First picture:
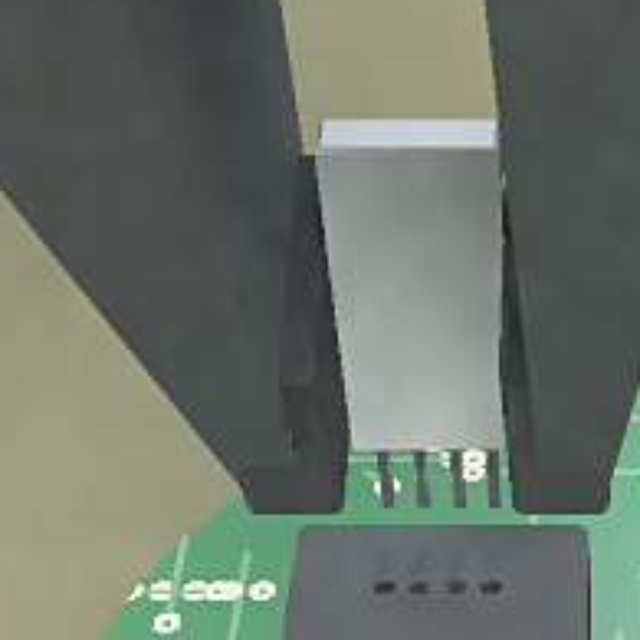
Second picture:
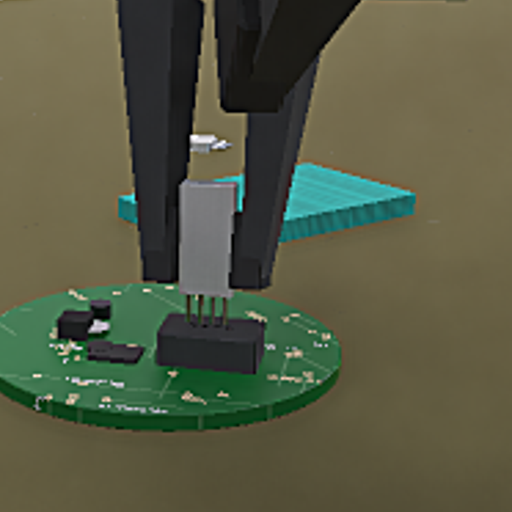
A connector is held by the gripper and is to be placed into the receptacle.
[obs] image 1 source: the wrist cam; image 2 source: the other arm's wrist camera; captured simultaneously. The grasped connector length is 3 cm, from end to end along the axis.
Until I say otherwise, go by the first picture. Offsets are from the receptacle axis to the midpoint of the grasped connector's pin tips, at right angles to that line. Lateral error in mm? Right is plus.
0.9 mm

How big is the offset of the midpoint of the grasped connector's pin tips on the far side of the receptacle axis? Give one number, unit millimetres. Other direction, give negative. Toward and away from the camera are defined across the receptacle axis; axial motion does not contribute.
5.4

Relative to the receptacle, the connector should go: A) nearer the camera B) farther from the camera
A

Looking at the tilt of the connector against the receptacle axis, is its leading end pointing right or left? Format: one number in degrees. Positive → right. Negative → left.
0.0

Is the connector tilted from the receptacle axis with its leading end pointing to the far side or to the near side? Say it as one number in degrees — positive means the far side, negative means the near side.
0.0
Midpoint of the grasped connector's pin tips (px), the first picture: (442, 504)
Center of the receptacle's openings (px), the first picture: (437, 585)
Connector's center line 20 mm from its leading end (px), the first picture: (420, 271)
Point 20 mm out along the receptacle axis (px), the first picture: (415, 359)
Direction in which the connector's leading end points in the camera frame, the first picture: [0.00, 0.67, 0.74]
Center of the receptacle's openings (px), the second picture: (211, 326)
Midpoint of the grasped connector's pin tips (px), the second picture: (206, 322)
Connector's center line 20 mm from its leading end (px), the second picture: (208, 230)
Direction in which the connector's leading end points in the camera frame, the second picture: [0.01, 0.95, 0.30]
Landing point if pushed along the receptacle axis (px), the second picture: (205, 335)
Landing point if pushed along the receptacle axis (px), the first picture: (445, 533)
